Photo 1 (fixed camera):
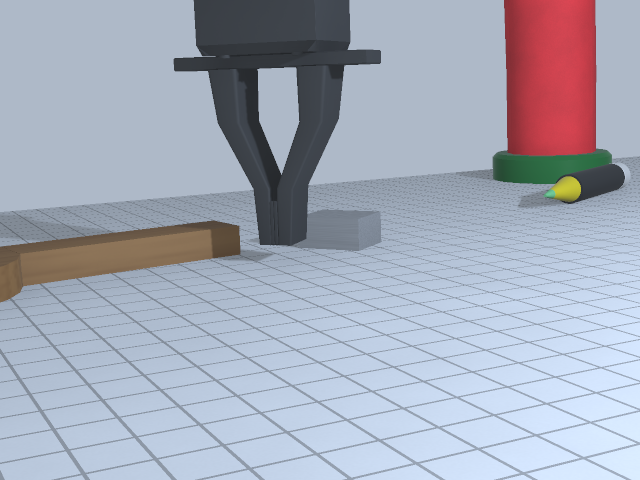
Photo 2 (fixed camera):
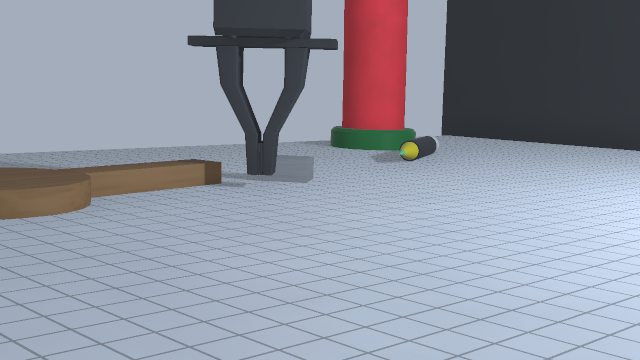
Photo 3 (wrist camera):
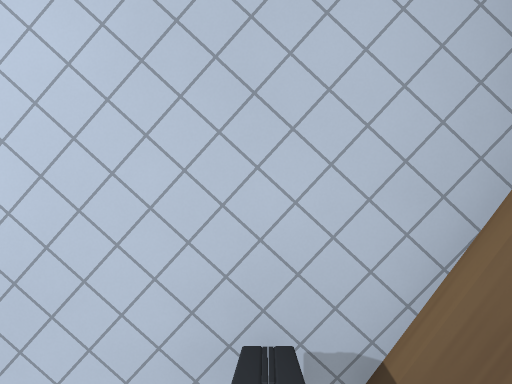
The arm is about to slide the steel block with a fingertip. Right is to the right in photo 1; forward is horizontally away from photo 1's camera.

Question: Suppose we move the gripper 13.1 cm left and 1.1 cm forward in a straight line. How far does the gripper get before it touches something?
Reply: About 2.8 cm
